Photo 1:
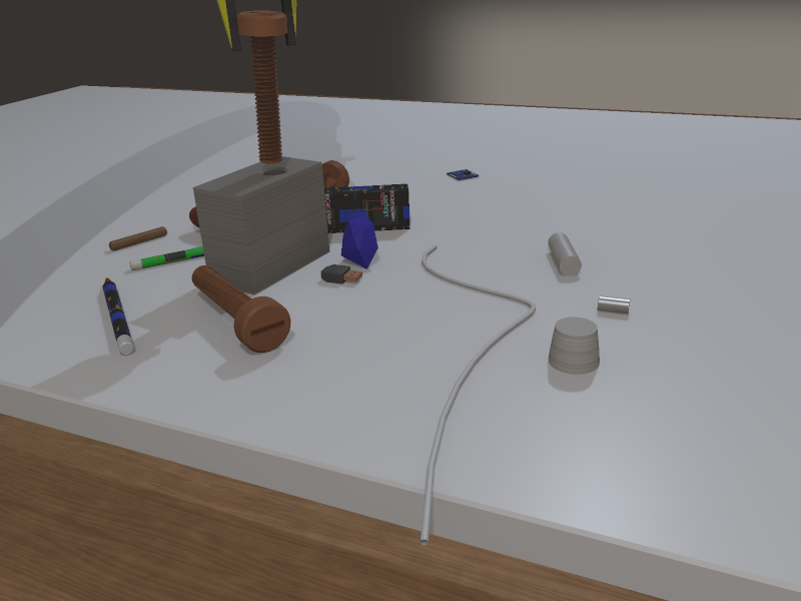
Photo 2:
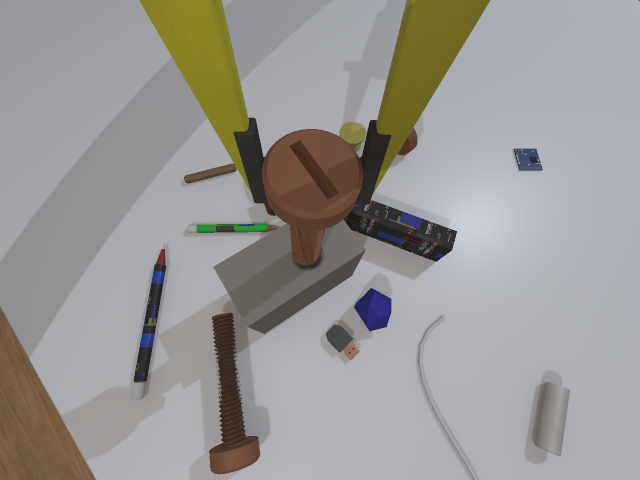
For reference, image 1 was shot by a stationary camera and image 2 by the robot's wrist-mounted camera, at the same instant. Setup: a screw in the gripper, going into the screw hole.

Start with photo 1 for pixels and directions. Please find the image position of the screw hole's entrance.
[274, 171]
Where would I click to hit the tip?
[270, 160]
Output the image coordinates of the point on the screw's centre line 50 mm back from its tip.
[267, 100]
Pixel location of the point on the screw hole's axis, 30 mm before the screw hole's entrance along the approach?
[270, 136]
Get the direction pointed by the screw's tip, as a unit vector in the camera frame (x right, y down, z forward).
[-0.02, 0.89, 0.46]
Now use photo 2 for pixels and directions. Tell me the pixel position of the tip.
[305, 252]
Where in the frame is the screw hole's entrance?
[308, 255]
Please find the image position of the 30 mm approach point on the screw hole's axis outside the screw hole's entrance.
[307, 241]
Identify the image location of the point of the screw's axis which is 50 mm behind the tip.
[307, 229]
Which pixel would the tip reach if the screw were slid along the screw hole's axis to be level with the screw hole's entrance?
[305, 256]
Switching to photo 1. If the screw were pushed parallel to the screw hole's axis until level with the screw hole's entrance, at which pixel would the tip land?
[272, 171]
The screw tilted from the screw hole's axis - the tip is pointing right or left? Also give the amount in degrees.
Left, 3°
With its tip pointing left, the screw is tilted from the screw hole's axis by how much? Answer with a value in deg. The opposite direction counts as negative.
3
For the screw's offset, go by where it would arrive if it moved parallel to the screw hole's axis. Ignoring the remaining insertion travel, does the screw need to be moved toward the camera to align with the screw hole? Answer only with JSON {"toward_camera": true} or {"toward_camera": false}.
{"toward_camera": false}
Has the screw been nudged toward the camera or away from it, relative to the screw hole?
Toward it
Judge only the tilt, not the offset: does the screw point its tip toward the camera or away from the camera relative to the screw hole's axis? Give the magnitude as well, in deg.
Away, 2°
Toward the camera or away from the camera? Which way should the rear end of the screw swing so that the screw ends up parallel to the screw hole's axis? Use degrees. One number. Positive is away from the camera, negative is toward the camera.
2
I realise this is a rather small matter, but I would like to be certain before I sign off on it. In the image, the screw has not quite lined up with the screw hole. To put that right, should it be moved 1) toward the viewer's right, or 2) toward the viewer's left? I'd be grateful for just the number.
1
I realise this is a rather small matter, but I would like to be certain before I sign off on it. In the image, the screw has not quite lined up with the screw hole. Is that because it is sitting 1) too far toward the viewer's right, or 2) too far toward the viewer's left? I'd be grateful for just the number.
2
